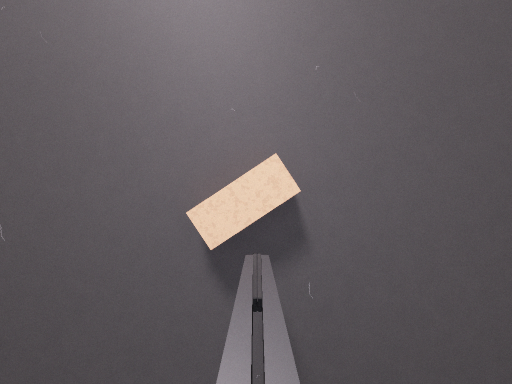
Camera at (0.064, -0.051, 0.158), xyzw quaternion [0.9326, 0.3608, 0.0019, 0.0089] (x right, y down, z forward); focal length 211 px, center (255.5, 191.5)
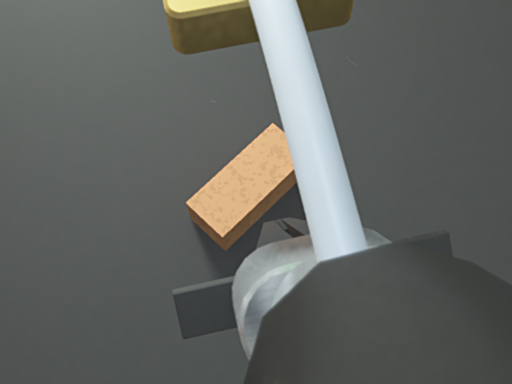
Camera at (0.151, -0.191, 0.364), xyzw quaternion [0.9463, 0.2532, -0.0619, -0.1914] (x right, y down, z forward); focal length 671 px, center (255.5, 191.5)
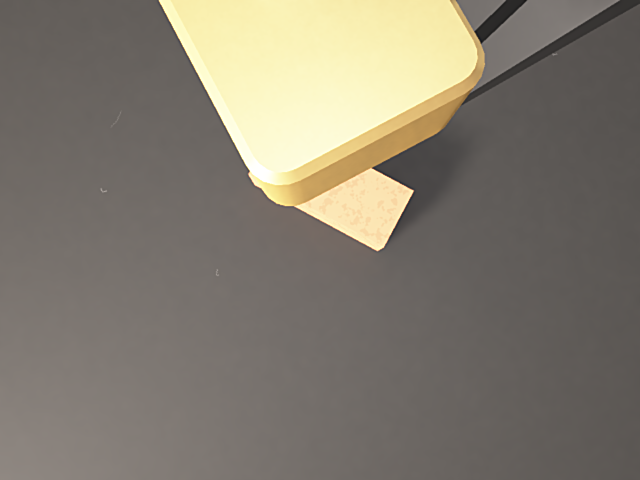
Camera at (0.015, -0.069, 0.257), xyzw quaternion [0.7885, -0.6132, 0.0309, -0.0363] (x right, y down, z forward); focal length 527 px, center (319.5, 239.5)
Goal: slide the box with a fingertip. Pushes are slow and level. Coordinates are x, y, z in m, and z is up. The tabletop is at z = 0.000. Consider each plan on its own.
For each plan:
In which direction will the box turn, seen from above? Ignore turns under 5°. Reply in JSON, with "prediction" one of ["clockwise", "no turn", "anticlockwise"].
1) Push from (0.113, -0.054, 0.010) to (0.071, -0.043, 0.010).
{"prediction": "anticlockwise"}
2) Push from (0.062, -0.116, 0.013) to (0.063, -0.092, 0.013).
{"prediction": "no turn"}
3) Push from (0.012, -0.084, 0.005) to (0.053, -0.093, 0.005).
{"prediction": "anticlockwise"}
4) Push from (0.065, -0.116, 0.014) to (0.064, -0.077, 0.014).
{"prediction": "no turn"}
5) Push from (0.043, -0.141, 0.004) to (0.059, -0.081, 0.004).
{"prediction": "no turn"}
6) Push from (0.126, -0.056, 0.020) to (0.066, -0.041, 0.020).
{"prediction": "anticlockwise"}
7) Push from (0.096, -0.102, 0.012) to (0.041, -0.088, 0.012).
{"prediction": "clockwise"}
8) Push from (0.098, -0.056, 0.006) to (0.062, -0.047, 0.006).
{"prediction": "anticlockwise"}
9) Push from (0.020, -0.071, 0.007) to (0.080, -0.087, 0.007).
{"prediction": "anticlockwise"}
